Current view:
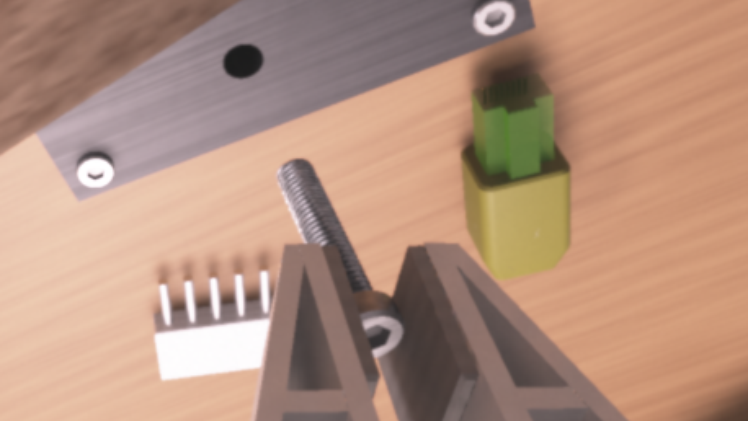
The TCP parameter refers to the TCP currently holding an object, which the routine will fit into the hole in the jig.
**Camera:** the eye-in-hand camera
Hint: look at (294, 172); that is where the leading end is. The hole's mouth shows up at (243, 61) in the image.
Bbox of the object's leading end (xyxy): [276, 157, 312, 186]
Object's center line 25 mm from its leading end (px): (361, 315)
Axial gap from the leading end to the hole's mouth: 24 mm
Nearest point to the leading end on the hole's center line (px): (273, 163)
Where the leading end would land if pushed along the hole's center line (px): (262, 69)
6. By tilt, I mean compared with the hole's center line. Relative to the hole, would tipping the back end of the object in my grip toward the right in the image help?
No
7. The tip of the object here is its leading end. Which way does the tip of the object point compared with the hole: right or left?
Left
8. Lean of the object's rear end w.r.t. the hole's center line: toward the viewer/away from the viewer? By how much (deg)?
Away, 3°
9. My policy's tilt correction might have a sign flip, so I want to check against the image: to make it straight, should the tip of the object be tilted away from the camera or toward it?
The tip should be tilted away from the camera.
